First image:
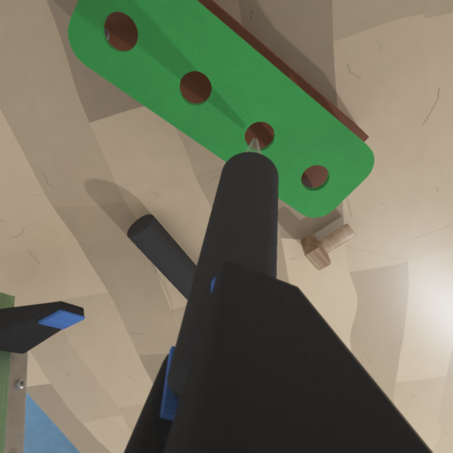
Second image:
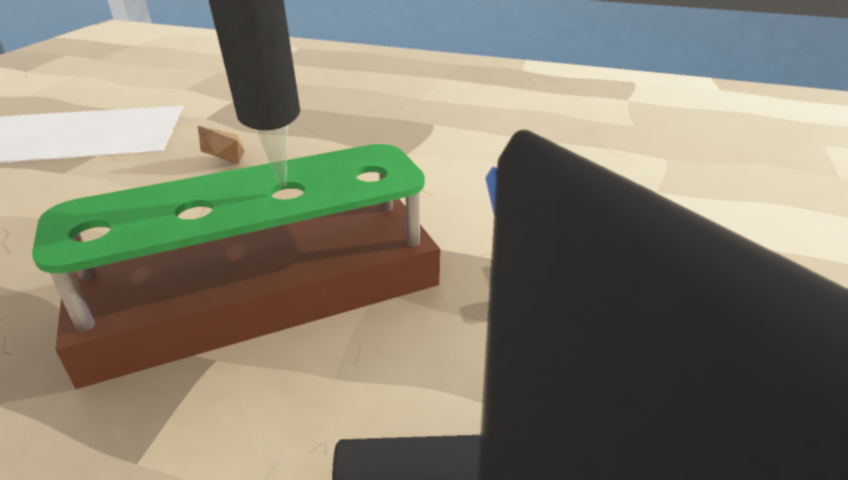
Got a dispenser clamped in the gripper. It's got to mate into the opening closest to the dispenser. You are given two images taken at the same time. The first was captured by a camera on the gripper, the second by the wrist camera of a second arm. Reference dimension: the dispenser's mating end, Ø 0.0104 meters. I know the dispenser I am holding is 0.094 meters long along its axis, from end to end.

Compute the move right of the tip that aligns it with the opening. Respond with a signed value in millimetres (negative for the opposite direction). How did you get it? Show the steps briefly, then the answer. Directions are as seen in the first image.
Tip at x=255, y=140, opening at x=259, y=136
Gap along the axis ≈ 3.0 mm
Pushed straight in, it lands at x=254, y=138
Its miss has a component of 5.6 px left
Scale that way ≈ 2.74 px/mm
Offset = 5.6 / 2.74 = 2.0 mm
=> 2.0
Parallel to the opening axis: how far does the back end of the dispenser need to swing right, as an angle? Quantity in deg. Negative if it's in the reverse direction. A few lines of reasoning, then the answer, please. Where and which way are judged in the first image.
Tip at x=255, y=140
50 mm back along its center line: x=243, y=225
If it were straight, that would be at x=271, y=211
The difference has a component of 31.3 px left
At about 3.99 px/mm, that's 31.3 / 3.99 = 7.8 mm
Its back end leans asin(7.8 / 50) = 9° that way, so its tip points right
=> 9
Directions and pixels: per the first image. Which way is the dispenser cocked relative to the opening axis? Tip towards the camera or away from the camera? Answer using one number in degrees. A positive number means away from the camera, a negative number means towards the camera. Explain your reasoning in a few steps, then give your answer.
Tip at x=255, y=140
50 mm back along its center line: x=243, y=225
If it were straight, that would be at x=271, y=211
The difference has a component of 8.6 px away from the camera
At about 3.37 px/mm, that's 8.6 / 3.37 = 2.6 mm
Its back end leans asin(2.6 / 50) = 3° that way, so its tip points towards the camera
=> -3
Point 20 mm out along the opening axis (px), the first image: x=265, y=157
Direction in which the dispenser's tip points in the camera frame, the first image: [0.12, -0.62, 0.77]
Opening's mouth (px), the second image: x=287, y=190
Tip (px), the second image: x=283, y=185
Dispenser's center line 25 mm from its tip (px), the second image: x=269, y=116
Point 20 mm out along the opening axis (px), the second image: x=278, y=132
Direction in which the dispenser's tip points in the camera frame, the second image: [-0.02, 0.72, 0.70]
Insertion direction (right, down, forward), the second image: [-0.01, 0.82, 0.57]
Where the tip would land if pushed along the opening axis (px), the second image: x=284, y=193
